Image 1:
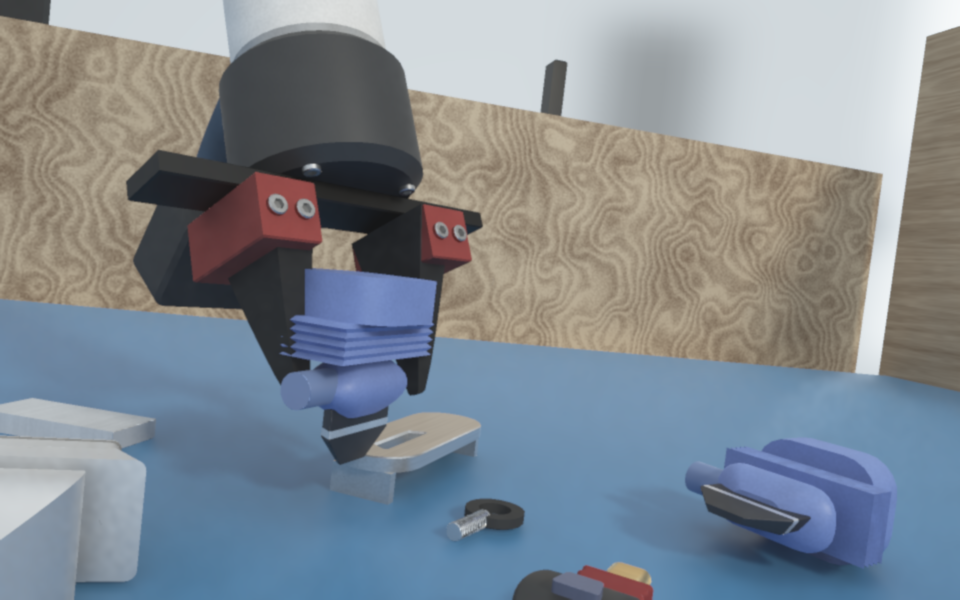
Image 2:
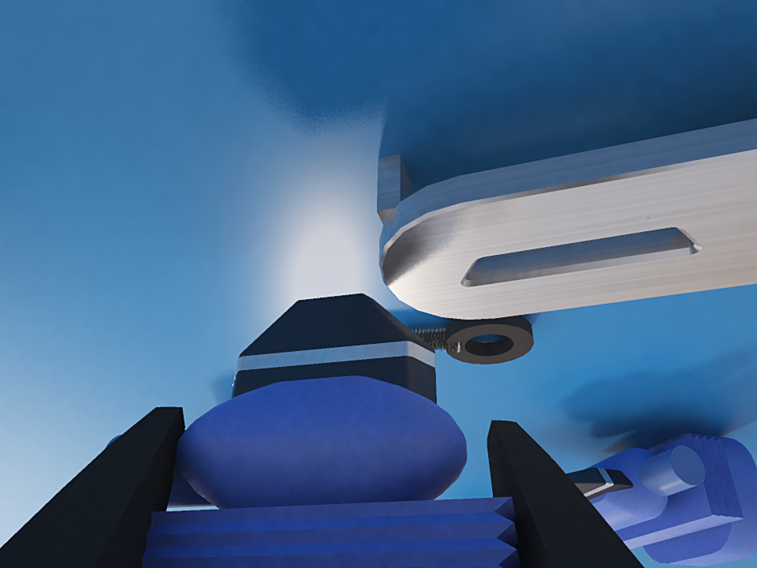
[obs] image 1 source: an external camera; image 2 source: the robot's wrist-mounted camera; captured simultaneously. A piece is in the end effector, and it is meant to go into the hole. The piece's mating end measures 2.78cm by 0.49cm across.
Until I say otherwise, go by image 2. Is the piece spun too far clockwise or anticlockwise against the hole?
clockwise
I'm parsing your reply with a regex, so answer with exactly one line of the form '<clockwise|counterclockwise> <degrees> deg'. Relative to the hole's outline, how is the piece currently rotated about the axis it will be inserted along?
clockwise 4 deg
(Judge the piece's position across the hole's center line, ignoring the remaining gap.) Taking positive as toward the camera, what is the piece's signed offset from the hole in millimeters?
-7.1 mm
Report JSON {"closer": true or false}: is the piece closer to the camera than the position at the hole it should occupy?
{"closer": false}
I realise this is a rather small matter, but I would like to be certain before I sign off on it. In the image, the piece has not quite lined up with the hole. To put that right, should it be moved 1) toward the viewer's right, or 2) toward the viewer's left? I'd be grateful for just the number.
1
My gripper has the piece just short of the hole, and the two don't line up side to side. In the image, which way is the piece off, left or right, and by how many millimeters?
Left, 31.9 mm
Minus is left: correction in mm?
31.9 mm
